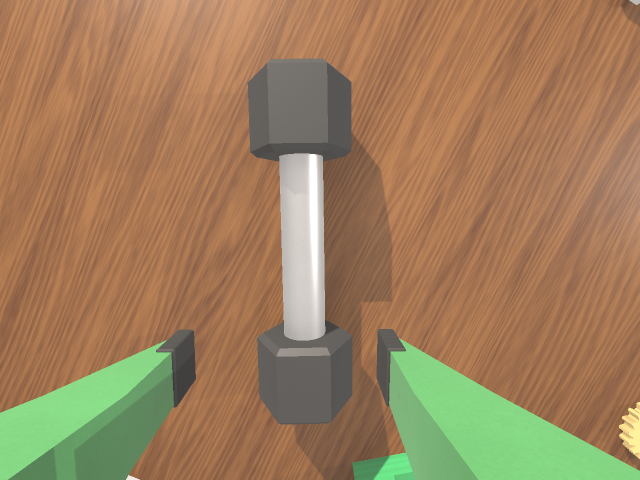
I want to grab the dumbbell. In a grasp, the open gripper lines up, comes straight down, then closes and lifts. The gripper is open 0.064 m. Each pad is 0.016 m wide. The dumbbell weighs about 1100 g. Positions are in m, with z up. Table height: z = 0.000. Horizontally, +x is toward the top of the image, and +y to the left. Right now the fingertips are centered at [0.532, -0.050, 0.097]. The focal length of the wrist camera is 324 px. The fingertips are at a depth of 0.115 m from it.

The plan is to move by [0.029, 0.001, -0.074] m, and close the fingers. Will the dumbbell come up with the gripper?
Yes

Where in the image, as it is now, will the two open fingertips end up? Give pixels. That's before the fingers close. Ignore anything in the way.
[238, 247] and [351, 247]
